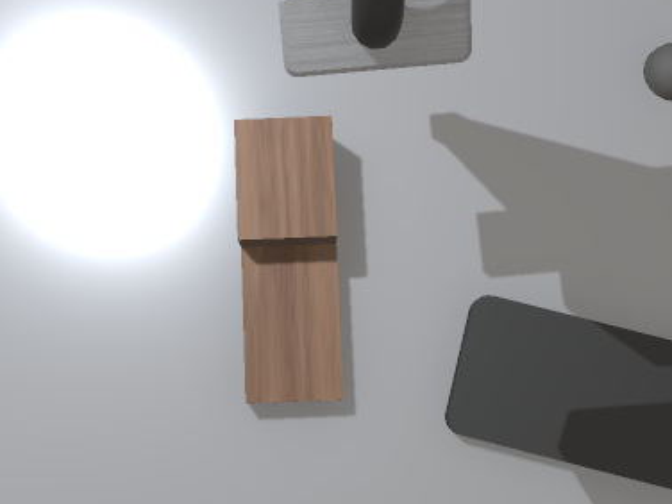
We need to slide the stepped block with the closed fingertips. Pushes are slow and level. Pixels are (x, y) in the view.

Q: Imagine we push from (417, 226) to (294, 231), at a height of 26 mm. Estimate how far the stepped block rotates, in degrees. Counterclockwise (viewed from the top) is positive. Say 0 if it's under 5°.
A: 0
